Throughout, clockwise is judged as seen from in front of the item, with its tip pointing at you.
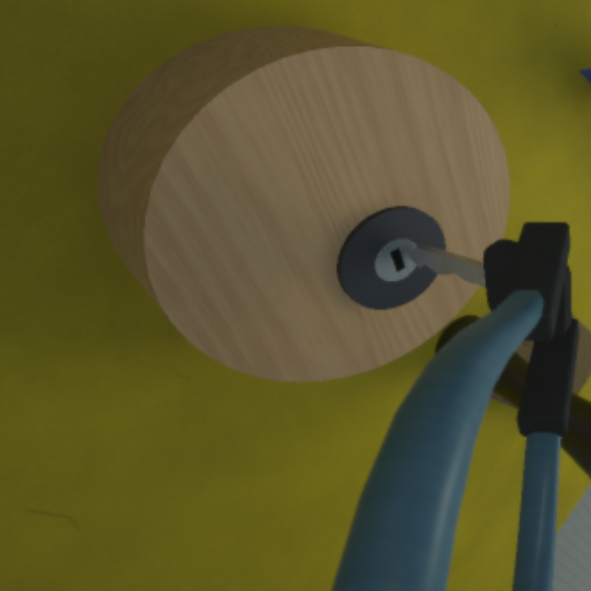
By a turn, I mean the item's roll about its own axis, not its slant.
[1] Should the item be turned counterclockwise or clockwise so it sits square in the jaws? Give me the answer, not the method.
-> Clockwise
